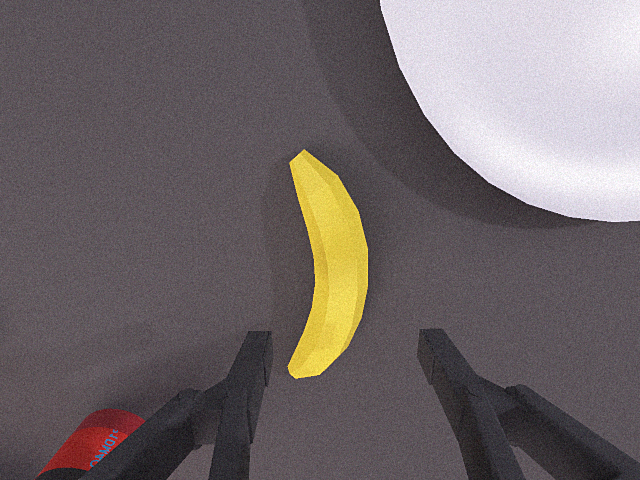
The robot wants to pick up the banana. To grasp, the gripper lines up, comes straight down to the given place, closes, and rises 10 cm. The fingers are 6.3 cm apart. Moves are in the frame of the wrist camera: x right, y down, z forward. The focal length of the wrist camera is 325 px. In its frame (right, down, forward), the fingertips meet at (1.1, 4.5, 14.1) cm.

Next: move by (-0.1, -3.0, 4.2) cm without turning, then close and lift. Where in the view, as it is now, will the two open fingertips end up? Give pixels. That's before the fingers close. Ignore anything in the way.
(281, 267) and (393, 265)

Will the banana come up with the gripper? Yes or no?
Yes

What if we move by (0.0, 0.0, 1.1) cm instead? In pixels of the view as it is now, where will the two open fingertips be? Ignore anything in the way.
(276, 336) and (410, 335)

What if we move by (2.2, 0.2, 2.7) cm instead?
(322, 331) and (444, 330)

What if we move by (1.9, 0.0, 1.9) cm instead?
(317, 332) and (445, 330)

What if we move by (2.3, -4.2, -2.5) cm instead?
(328, 249) and (505, 247)
